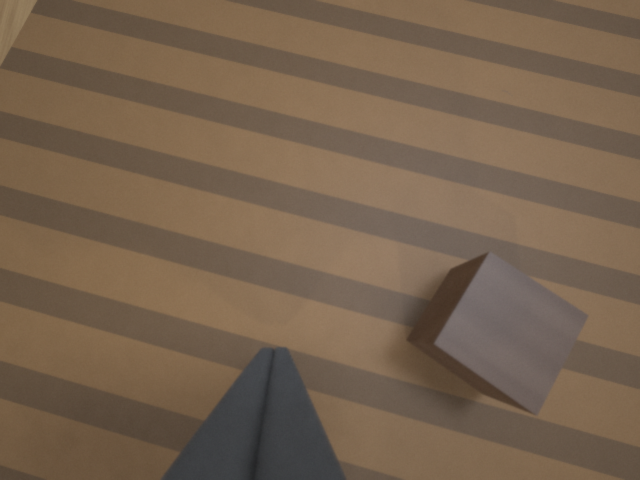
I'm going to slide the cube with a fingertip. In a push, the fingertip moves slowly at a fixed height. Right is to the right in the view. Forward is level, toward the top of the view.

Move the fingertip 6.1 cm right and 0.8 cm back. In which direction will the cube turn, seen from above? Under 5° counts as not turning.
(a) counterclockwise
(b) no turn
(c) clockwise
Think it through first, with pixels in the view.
The push goes from (275, 357) to (527, 392).
In the view, it goes mostly right.
The center of mass is at (486, 329).
The push's line passes below the center of mass.
Pushing right, below the center of mass, turns it counterclockwise.
Answer: a

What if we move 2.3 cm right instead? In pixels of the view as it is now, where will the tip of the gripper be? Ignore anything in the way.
(370, 357)

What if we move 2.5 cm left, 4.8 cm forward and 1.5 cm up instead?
(165, 149)
